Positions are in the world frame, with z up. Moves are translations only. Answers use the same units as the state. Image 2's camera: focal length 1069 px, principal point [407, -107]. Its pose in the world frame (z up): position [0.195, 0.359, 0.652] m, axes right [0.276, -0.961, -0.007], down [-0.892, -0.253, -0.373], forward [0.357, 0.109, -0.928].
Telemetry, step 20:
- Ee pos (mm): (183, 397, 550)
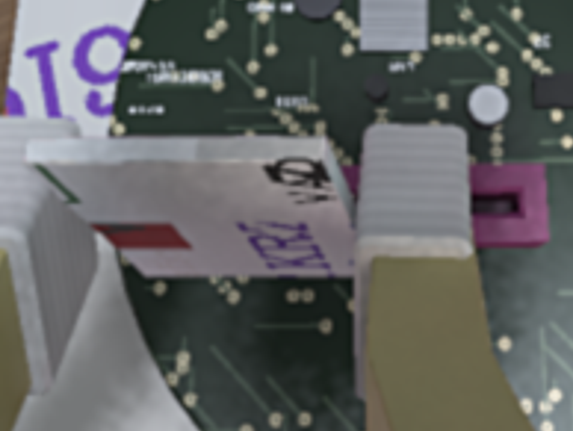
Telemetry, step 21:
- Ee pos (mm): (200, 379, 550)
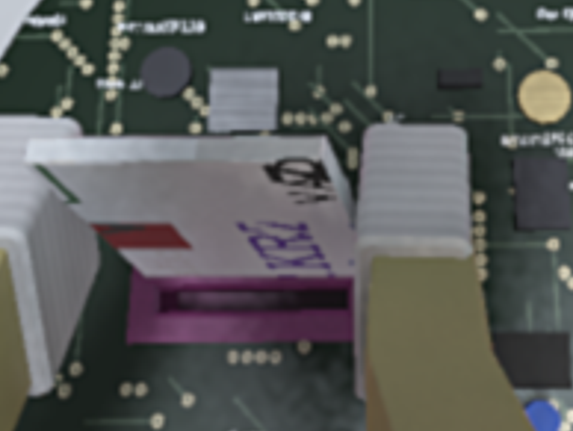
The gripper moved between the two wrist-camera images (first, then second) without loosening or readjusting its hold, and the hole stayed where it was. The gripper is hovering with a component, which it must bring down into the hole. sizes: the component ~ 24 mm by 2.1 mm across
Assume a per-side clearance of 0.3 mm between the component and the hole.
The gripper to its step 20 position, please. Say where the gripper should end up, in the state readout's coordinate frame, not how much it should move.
(183, 397, 550)
